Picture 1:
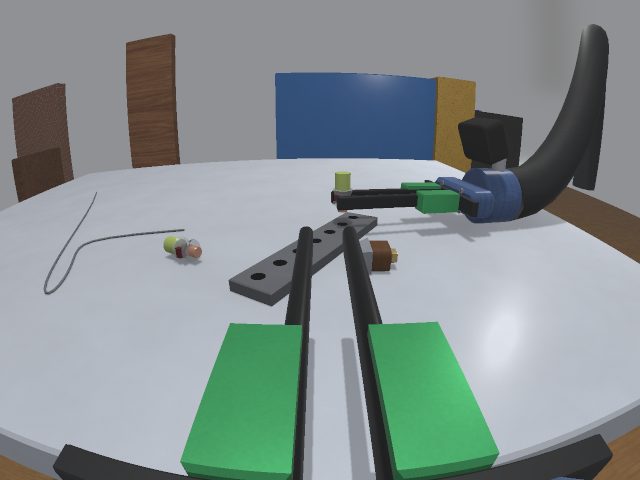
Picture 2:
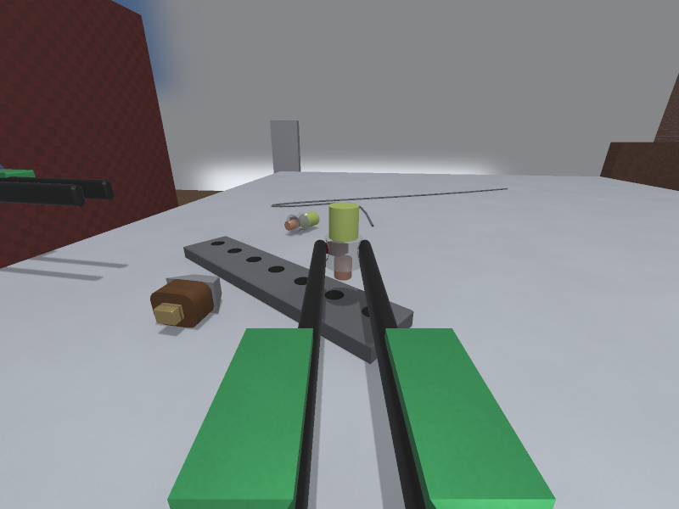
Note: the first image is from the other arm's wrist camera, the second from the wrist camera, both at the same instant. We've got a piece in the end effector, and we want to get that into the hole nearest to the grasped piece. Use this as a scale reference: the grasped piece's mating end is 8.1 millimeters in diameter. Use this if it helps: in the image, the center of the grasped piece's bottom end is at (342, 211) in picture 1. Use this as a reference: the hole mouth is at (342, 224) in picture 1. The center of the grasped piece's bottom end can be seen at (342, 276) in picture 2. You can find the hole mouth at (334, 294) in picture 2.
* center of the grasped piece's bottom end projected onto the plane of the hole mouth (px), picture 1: (342, 222)
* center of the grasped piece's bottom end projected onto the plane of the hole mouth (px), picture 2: (342, 295)
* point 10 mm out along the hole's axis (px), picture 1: (342, 212)
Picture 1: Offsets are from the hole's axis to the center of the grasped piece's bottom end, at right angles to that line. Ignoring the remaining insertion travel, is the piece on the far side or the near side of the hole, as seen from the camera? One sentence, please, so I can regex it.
It is on the far side.
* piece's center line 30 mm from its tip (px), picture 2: (343, 212)
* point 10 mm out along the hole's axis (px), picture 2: (334, 275)
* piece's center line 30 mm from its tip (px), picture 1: (342, 176)
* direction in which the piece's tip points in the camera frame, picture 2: [0.00, 0.93, 0.36]
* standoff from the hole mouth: 10.0 mm
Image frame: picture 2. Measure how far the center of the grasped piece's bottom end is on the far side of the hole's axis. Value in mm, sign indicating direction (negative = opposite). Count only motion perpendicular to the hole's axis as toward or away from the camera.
-1.0
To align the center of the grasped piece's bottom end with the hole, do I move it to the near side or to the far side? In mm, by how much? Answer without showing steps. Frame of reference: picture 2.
far side, 1.0 mm
